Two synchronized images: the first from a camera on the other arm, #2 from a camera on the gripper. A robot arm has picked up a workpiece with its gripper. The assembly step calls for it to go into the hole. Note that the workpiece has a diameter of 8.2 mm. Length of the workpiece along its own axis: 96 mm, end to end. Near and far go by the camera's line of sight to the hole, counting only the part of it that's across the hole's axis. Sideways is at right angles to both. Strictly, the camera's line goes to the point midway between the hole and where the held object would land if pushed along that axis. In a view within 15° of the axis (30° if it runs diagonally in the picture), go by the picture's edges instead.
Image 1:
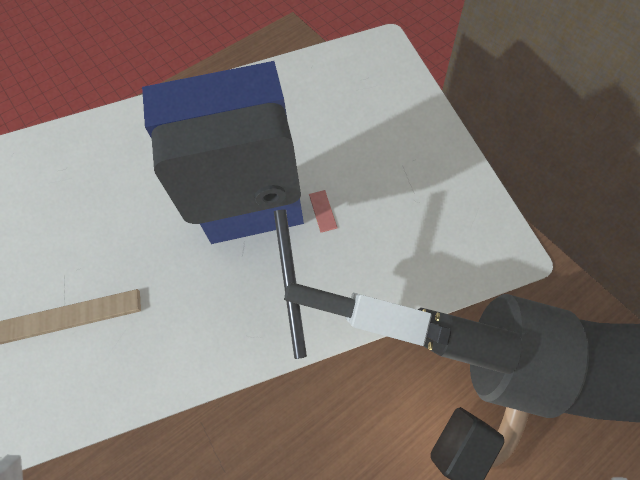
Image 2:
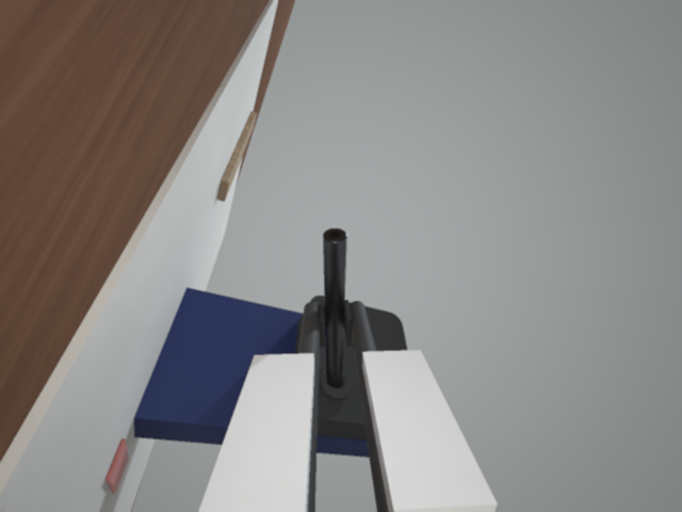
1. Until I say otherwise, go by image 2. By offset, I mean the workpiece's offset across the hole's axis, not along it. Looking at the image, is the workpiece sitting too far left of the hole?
Yes
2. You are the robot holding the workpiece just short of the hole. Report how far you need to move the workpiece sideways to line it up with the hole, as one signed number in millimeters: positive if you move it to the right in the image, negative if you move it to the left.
+1.1 mm
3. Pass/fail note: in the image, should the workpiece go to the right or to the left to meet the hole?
To the right
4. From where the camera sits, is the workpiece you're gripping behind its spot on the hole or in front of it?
In front
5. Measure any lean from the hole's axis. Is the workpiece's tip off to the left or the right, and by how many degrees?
The right, 20°
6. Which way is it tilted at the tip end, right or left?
right
